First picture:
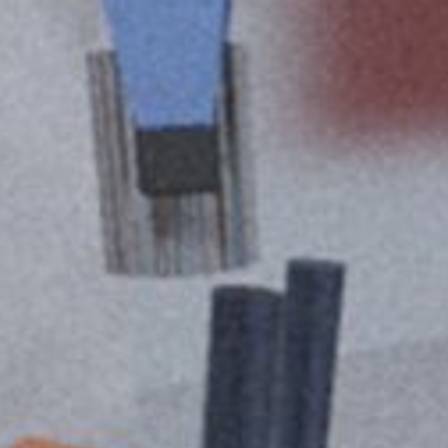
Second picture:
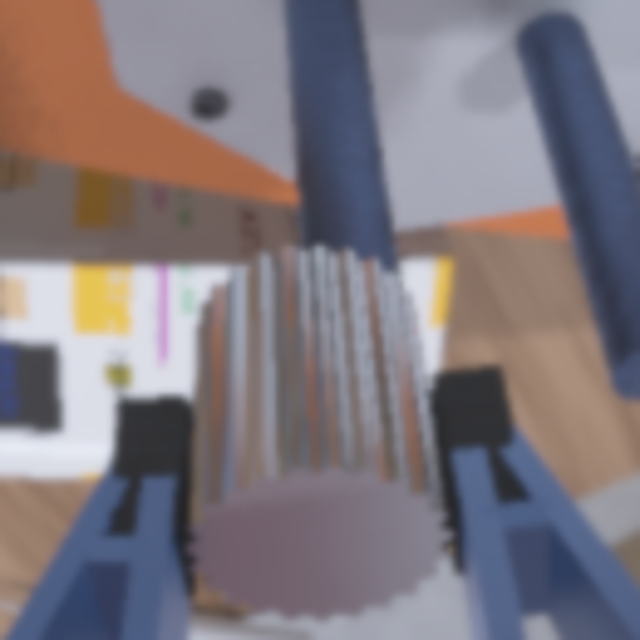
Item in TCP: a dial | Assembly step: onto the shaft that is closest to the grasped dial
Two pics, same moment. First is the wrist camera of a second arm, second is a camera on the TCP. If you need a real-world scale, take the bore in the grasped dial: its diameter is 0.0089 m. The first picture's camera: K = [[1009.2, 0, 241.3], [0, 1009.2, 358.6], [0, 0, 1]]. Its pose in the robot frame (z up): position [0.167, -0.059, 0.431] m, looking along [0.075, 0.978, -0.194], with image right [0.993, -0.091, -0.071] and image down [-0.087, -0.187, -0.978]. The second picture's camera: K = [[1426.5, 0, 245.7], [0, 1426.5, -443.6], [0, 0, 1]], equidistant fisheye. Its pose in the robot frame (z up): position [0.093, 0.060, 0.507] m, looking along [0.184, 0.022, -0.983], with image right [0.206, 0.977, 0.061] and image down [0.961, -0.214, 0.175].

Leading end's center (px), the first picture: (182, 264)
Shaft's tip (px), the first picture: (247, 291)
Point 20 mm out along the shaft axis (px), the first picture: (261, 115)
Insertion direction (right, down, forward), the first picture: [-0.07, 0.97, 0.25]
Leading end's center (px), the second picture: (307, 327)
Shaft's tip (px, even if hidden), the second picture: (360, 349)
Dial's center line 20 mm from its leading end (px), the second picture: (317, 515)
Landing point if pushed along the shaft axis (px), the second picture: (304, 297)
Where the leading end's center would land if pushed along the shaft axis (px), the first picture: (180, 293)
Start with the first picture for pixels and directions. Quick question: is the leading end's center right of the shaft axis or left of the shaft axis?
Left
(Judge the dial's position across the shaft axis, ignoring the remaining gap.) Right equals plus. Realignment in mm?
7.6 mm
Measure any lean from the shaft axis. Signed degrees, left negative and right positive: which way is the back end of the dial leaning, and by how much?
-8°
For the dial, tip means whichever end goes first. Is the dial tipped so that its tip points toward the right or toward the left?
Its tip points toward the right.
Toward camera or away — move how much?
3.9 mm away from the camera.
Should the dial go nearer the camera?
No
